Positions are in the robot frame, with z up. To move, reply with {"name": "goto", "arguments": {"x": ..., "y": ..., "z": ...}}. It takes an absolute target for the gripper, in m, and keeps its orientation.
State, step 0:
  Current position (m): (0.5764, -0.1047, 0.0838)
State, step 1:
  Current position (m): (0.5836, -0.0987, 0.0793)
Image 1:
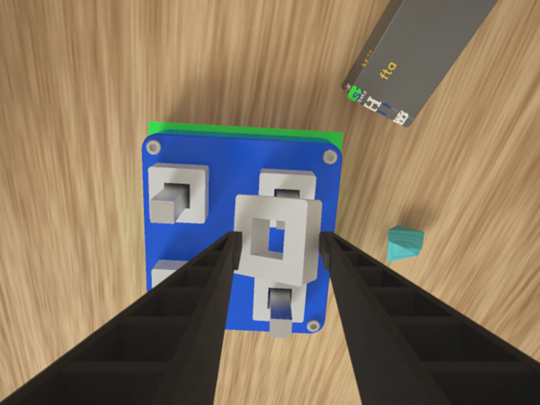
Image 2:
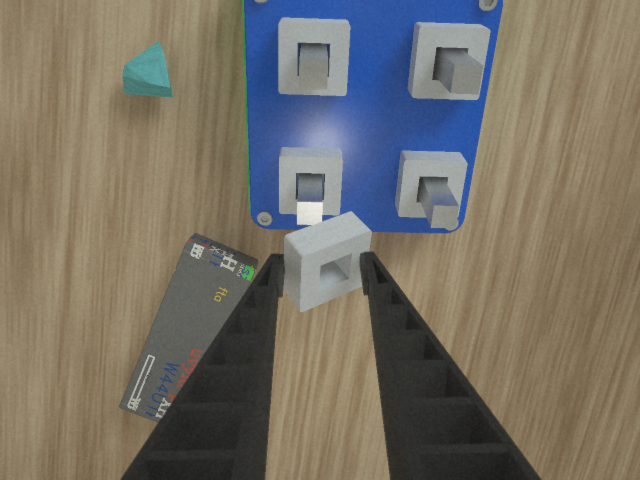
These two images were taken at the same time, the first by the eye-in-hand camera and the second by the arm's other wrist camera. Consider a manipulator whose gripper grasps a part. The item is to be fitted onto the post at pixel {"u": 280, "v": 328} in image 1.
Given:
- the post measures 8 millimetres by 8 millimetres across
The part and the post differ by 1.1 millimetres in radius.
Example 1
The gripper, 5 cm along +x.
{"name": "goto", "arguments": {"x": 0.6336, "y": -0.0987, "z": 0.0793}}

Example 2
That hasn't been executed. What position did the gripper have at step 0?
(0.5764, -0.1047, 0.0838)
